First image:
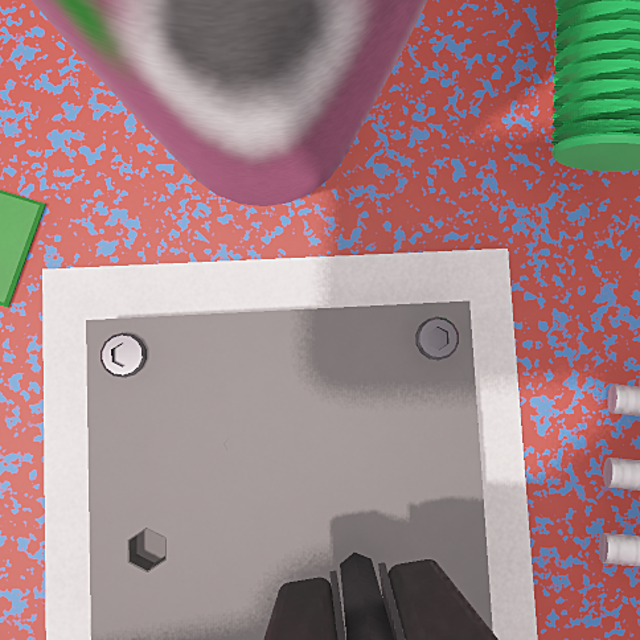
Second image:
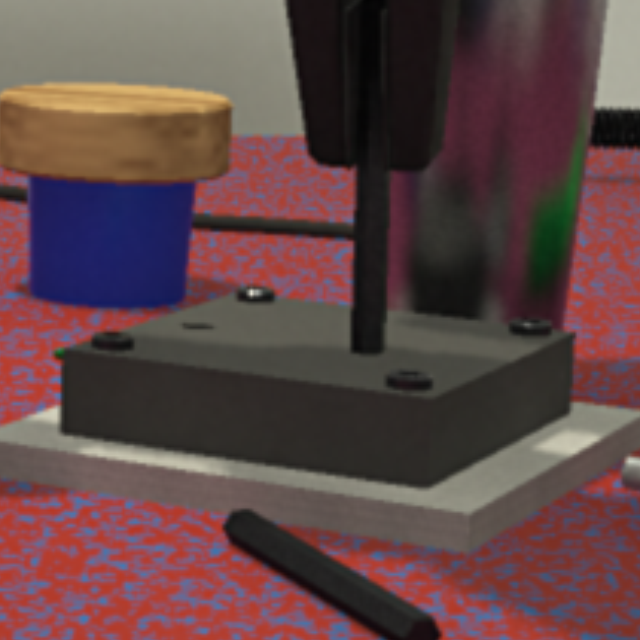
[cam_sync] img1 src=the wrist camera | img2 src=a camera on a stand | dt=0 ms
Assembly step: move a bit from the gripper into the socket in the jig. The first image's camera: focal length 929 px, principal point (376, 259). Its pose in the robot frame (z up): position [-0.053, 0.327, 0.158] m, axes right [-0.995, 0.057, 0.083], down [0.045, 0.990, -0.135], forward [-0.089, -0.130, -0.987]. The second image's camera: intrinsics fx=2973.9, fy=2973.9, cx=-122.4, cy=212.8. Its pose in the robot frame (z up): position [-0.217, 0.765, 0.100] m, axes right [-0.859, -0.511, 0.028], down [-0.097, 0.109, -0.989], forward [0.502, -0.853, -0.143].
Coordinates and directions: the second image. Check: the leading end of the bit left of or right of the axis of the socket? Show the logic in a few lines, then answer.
Leading end at (367, 352), socket at (197, 326)
Gap along the axis ≈ 0.2 mm
Pushed straight in, it lands at (367, 354)
Its miss has a component of 170.8 px right
Scale that way ≈ 6.66 px/mm
Offset = 170.8 / 6.66 = 25.6 mm
Final answer: right
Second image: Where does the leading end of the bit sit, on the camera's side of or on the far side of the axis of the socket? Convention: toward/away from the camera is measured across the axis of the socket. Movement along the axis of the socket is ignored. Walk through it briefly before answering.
The second image: leading end at (367, 352), socket at (197, 326)
The first image: leading end at (356, 570), socket at (147, 550)
Let g be the gap along the axis, d the offset away from the second image's camera, and s the offset to the right in the second image
s ≈ 25.7 mm
In the second image it looks -2.7 mm out along the axis: 0.98 g + 0.18 d = -2.7
In the first image it looks 24.4 mm across the axis (right is positive): -0.93 d + 0.37 s = 24.4
Solving: g = 0.2 mm, d = -16.0 mm
Final answer: camera's side
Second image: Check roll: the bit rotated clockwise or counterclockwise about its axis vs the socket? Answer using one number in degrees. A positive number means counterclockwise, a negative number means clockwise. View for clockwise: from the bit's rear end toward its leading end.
5
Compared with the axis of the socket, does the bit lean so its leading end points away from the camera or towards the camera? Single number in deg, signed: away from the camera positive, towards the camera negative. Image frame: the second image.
-1
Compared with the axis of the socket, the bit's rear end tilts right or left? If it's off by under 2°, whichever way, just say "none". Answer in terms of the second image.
none
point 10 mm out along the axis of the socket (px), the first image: (134, 563)
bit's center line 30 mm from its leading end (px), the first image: (365, 619)
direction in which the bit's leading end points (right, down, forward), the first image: [-0.06, 0.15, 0.99]
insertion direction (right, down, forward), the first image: [-0.08, 0.13, 0.99]
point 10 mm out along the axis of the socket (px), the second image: (200, 262)
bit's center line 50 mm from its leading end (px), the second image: (378, 15)
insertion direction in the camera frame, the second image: [-0.03, 0.99, 0.14]
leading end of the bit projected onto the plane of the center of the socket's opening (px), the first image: (356, 570)
